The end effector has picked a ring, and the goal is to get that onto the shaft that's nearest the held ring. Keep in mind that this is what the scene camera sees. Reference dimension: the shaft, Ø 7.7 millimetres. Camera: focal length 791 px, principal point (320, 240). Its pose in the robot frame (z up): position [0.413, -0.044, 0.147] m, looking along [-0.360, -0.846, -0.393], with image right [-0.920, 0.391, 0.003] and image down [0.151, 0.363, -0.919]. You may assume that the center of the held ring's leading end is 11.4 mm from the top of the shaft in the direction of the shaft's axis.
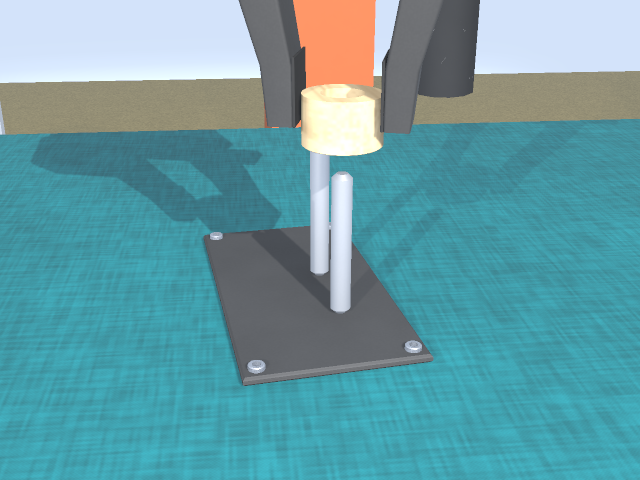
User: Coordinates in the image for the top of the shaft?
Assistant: (342, 173)

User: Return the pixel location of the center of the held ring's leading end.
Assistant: (342, 144)

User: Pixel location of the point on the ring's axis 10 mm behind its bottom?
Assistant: (342, 115)

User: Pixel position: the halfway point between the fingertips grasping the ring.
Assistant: (341, 122)

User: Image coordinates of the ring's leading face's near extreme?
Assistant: (342, 156)

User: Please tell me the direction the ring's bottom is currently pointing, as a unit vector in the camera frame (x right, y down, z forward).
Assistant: [0.00, 0.92, 0.40]

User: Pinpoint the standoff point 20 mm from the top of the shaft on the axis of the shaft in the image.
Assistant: (343, 118)

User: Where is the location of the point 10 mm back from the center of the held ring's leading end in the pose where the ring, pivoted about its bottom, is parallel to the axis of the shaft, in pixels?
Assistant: (342, 115)

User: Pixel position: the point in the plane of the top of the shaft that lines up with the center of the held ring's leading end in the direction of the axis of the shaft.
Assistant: (341, 175)

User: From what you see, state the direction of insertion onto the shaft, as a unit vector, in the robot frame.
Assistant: [0.00, 0.00, -1.00]

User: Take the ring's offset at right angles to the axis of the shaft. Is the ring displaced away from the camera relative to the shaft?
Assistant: No

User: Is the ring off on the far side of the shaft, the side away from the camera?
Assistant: No

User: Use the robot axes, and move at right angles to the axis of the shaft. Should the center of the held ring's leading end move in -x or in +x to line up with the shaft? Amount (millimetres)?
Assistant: 1.2 mm -x

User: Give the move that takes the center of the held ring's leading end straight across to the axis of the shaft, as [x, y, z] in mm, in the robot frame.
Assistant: [-1.2, -2.3, 0.0]

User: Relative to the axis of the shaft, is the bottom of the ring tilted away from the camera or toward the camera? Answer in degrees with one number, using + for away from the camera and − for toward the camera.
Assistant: 0
